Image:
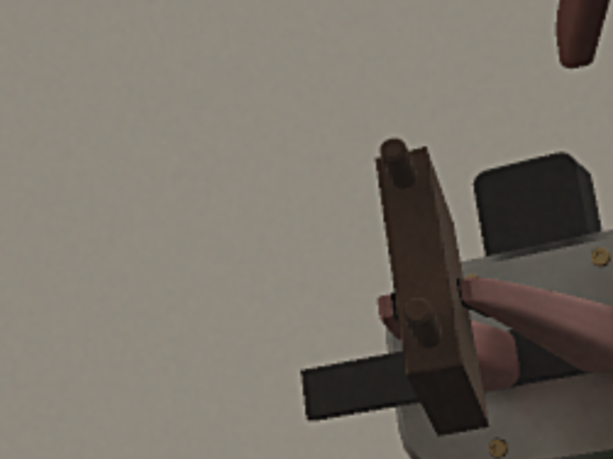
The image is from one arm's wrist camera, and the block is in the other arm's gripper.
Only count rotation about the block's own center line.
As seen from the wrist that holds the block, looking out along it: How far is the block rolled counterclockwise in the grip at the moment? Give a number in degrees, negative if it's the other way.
-5.1
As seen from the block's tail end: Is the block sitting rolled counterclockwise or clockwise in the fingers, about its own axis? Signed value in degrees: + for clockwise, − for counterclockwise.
5.1
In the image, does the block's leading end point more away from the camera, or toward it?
Toward
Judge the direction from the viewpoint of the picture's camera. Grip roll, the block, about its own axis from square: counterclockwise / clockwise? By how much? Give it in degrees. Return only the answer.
Counterclockwise, 5.1 deg
